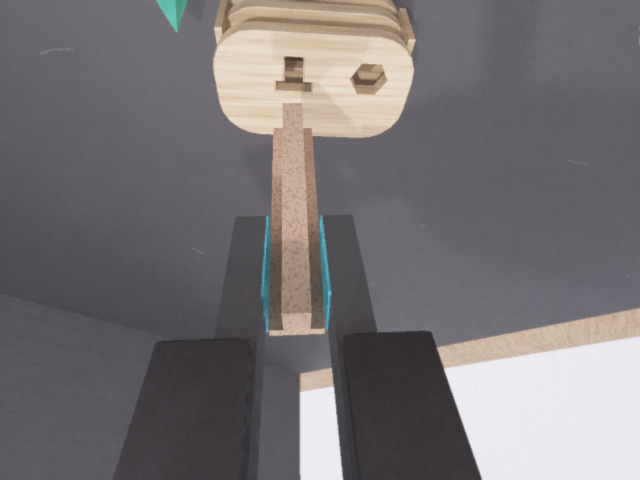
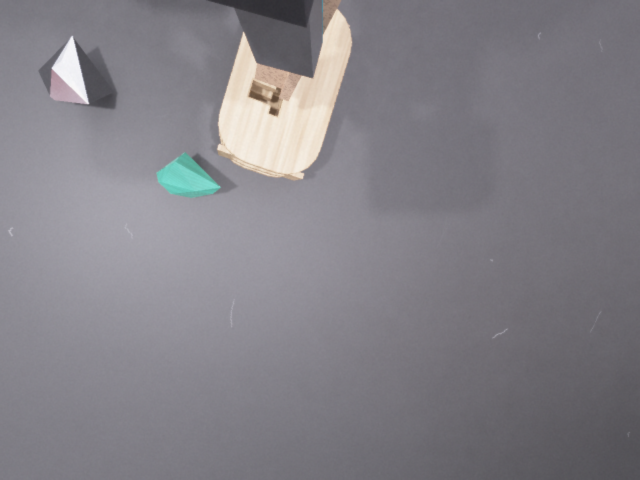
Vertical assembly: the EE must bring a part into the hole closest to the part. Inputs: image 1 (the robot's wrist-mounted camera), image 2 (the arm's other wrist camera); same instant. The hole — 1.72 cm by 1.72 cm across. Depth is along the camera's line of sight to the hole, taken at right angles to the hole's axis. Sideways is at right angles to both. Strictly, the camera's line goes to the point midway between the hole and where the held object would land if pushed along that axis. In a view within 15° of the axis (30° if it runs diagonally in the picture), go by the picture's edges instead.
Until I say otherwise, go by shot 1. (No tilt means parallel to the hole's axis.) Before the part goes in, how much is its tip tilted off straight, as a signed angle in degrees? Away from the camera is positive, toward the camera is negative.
+2°

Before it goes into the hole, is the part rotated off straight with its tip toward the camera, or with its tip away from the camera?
It's rotated with its tip away from the camera.

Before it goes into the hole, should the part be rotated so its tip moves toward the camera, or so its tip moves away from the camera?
It should be rotated so its tip moves toward the camera.
